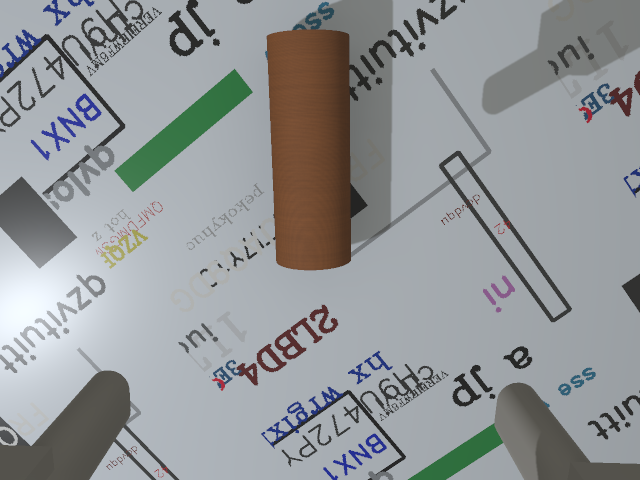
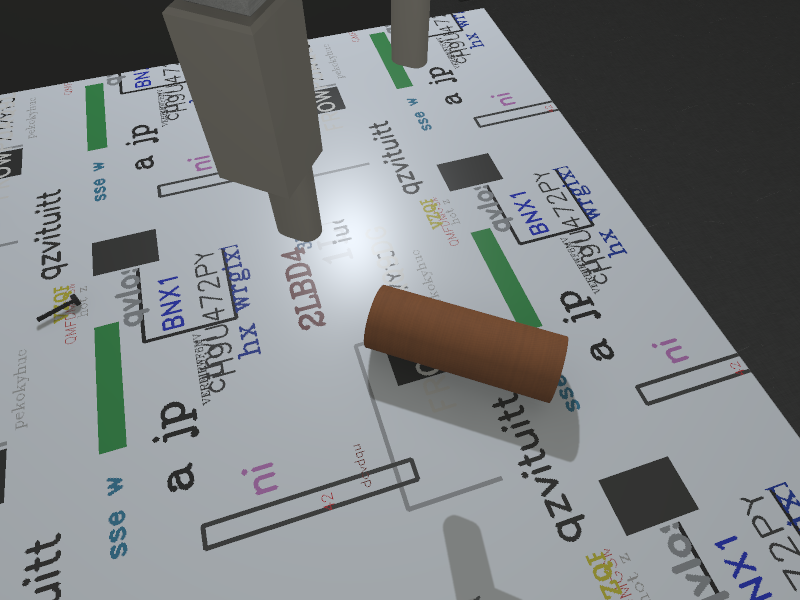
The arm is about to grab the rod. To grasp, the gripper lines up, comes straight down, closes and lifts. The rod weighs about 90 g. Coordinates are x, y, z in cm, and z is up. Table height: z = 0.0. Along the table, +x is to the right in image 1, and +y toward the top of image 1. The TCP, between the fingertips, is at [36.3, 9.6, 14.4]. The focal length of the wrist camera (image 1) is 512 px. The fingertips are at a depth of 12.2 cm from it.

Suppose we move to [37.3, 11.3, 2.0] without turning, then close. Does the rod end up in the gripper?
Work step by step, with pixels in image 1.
Open fingertips: [246, 222] and [431, 228]
Their height above the table: 2.0 cm
Way in: clear.
The fingers overlap it by 1.6 cm from their tips.
Width at the pads: 3.6 cm
Once gripped, the pads press on it about 15° from head-on.
Weight: about 90 g
Center of mass: [310, 153], 3.3 cm horizontally from the middle of where it's gripped
The pads can hold that.
Answer: Yes.

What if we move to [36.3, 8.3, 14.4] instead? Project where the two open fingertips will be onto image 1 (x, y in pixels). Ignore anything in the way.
[132, 445] and [488, 455]

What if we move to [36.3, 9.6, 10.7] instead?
[174, 334] and [455, 343]
